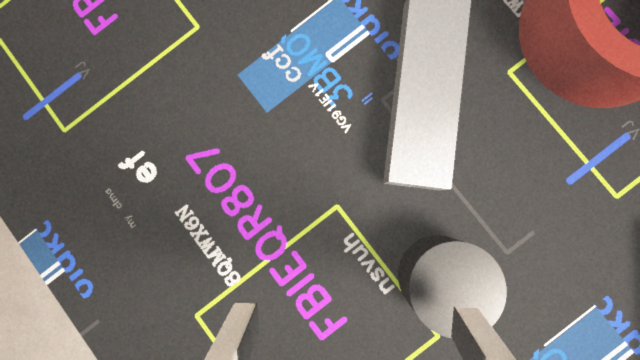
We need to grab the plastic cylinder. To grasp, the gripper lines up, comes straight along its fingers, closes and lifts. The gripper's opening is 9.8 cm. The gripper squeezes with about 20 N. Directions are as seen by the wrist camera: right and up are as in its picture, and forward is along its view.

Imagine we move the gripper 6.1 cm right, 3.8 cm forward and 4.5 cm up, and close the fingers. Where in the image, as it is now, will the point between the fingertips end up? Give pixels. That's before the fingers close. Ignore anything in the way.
[445, 221]

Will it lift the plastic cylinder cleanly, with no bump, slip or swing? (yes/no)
no
